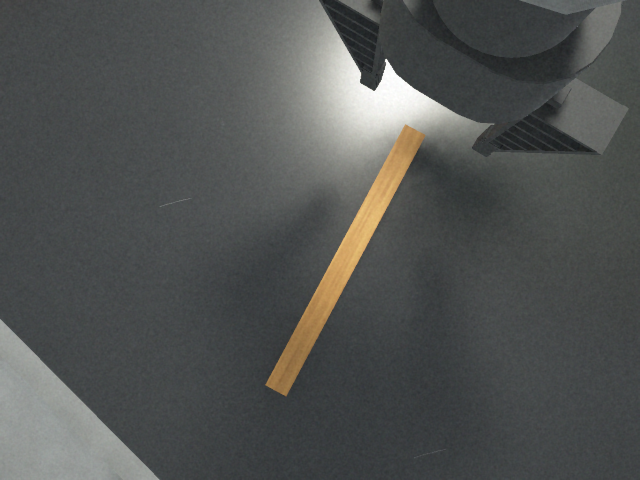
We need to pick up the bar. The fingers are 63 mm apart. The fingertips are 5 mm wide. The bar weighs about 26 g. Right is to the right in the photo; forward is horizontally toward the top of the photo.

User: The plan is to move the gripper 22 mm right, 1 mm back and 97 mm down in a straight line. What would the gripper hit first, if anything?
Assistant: Nothing
